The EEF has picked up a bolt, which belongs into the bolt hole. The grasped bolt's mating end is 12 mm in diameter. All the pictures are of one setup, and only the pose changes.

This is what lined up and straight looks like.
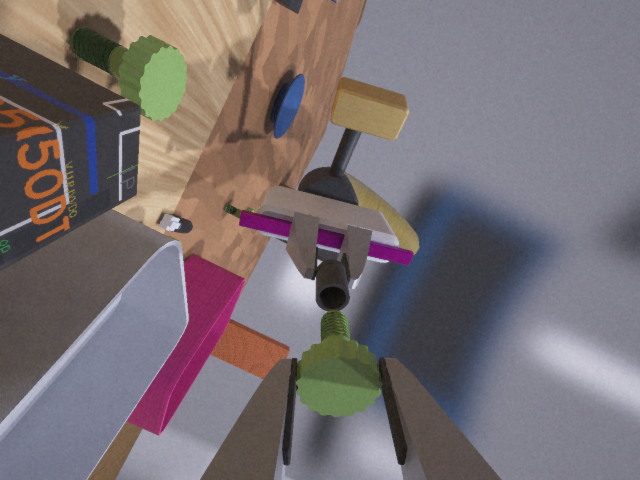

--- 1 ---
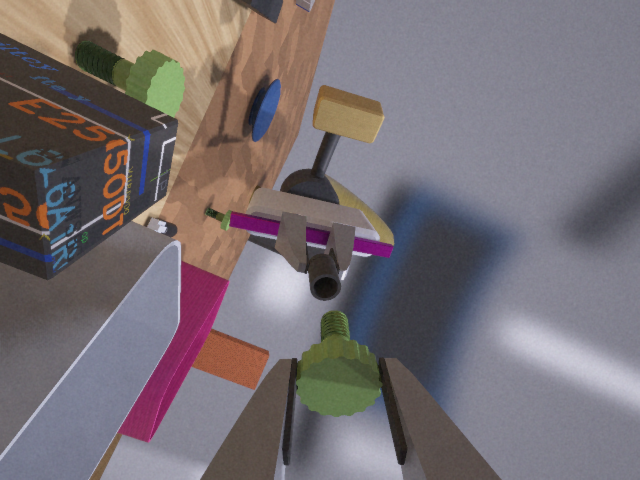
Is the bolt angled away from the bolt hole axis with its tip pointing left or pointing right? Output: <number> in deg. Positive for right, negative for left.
+5
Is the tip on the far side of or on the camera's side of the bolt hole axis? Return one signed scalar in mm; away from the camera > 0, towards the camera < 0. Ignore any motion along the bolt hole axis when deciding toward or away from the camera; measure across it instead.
-3

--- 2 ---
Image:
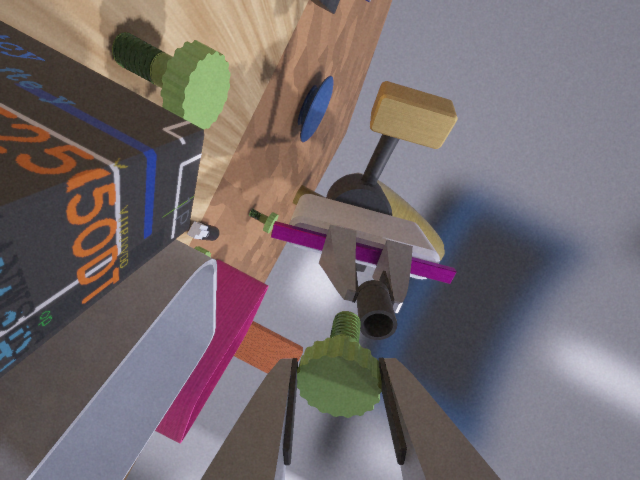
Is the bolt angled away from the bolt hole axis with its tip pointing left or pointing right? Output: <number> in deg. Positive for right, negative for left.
+7
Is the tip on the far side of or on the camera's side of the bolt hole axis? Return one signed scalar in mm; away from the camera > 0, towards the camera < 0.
-6

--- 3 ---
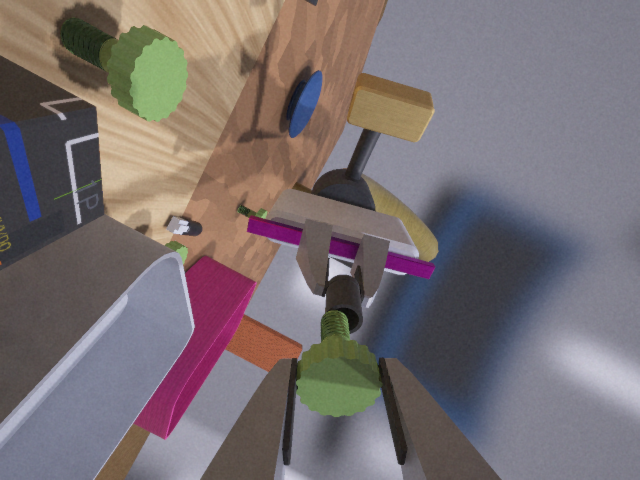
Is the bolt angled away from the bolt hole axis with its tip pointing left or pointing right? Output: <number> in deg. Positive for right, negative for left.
-3

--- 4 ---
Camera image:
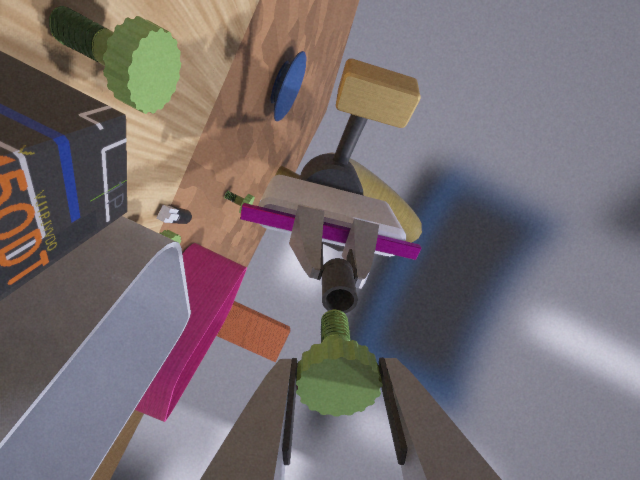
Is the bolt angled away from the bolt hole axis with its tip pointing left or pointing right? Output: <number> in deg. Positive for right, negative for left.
0
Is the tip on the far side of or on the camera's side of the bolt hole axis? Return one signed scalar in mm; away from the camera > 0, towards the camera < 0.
+1

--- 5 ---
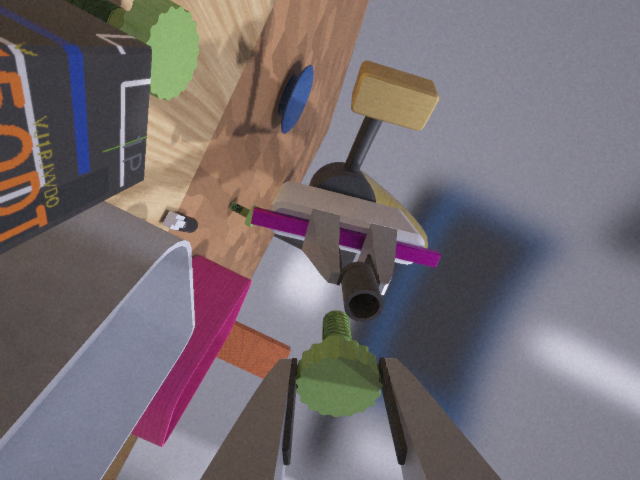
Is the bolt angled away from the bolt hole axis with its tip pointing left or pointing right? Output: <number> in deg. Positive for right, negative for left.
+1
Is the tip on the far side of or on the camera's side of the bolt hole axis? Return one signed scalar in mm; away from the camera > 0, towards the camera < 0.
+5

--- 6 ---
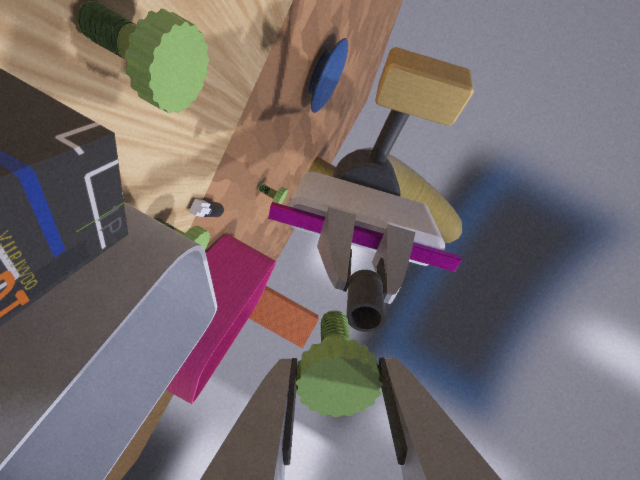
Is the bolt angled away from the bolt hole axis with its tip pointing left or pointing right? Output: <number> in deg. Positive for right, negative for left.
-7
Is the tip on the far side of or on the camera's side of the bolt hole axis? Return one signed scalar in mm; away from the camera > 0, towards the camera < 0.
+2

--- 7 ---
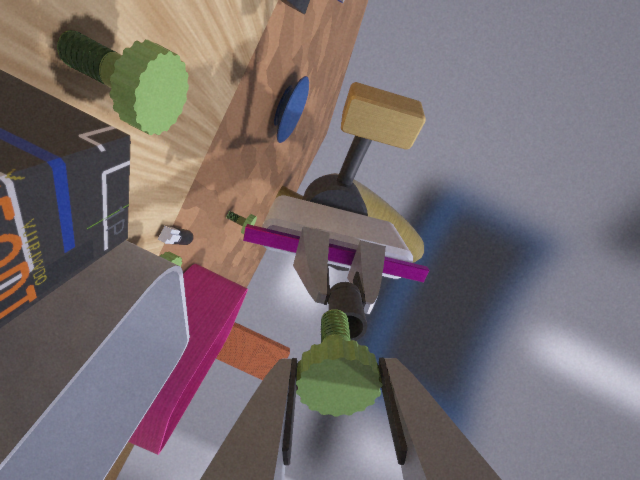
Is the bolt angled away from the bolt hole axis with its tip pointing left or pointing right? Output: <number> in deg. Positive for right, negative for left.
0
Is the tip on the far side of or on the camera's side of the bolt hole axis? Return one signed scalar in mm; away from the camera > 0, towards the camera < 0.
-5
